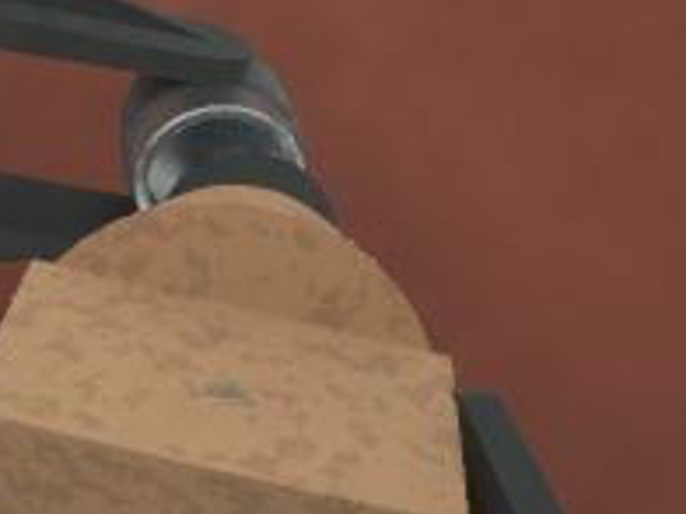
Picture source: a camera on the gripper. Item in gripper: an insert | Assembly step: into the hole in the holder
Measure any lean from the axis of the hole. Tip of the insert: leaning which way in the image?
Right
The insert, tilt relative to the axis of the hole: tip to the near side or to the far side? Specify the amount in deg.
far side, 4°
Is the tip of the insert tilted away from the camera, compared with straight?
Yes
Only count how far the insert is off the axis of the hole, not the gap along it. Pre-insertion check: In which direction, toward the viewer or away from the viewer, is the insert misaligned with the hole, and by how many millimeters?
Away from the viewer, 2.7 mm
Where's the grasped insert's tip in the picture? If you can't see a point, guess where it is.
(252, 208)
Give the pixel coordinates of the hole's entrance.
(220, 187)
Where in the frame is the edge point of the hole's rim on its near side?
(202, 122)
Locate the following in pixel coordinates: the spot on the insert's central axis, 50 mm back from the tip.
(222, 384)
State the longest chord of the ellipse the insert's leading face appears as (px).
131 px
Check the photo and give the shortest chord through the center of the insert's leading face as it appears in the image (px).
118 px
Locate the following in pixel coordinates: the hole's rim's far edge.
(236, 248)
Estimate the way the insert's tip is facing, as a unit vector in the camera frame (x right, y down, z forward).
[0.20, -0.45, 0.87]
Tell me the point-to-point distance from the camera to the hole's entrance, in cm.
19.6 cm
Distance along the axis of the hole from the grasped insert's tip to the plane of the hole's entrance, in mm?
4.8 mm
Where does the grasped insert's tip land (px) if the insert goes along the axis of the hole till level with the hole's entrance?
(248, 195)
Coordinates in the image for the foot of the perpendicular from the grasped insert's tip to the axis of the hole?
(223, 200)
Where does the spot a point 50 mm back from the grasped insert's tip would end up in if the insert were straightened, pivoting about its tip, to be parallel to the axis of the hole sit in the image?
(302, 390)
